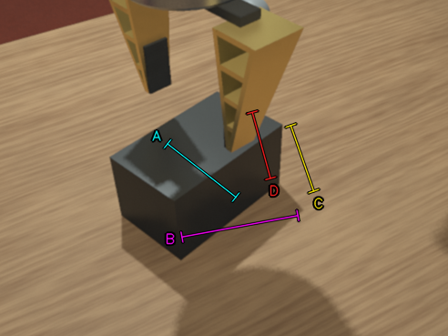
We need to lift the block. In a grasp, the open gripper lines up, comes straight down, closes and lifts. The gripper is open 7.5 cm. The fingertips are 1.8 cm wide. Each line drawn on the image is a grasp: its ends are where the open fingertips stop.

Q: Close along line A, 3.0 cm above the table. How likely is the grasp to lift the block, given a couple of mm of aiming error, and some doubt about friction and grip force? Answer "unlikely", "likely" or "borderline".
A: likely
